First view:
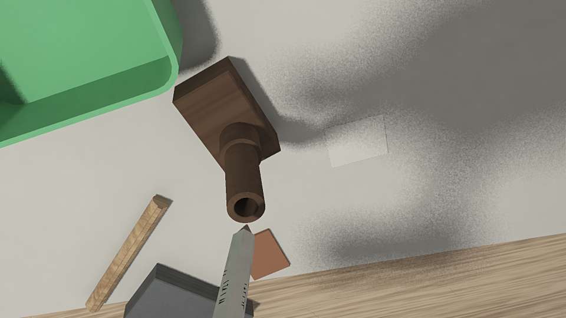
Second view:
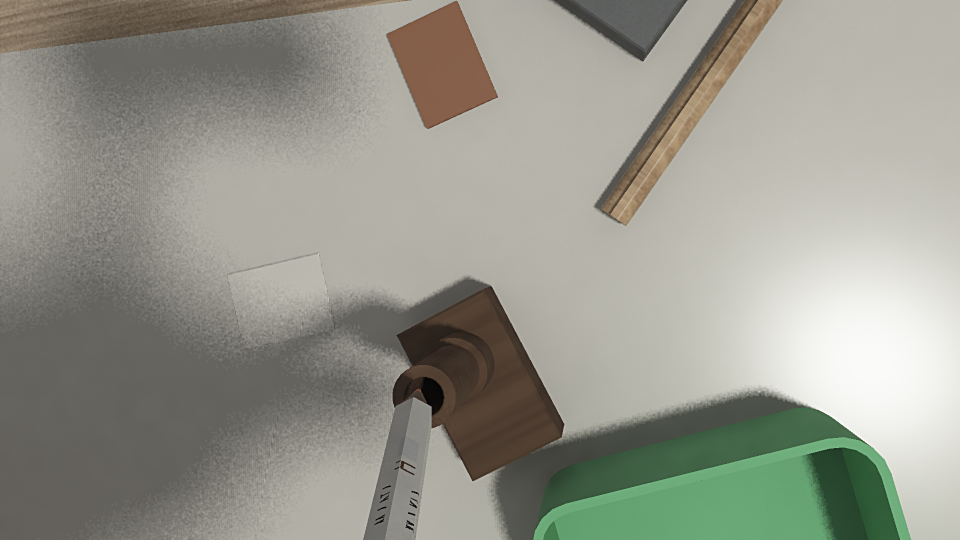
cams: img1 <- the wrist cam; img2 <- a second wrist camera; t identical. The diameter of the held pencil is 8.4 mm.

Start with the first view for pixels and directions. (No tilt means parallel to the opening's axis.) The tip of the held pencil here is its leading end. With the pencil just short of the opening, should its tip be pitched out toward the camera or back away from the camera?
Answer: Out toward the camera
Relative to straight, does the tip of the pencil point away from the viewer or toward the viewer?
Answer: away
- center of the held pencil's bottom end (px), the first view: (246, 225)
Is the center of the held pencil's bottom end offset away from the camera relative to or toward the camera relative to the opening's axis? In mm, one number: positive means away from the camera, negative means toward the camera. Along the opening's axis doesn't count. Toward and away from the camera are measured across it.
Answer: +2.7
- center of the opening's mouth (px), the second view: (423, 397)
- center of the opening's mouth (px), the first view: (246, 207)
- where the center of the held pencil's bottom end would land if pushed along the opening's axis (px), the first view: (245, 213)
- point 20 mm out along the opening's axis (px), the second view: (403, 414)
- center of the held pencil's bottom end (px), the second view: (418, 390)
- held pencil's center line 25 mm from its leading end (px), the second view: (407, 446)
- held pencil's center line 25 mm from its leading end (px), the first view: (240, 257)
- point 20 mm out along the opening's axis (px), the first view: (249, 243)
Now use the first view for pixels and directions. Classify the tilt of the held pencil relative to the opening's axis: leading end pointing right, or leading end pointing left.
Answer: right
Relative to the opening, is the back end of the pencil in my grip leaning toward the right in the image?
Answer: No
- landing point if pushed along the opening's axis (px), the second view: (425, 385)
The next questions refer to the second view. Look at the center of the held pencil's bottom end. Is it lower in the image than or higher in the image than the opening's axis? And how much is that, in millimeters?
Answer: 2.7 mm higher
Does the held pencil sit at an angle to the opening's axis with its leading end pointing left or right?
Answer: left
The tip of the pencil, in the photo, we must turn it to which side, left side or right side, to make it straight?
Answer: right
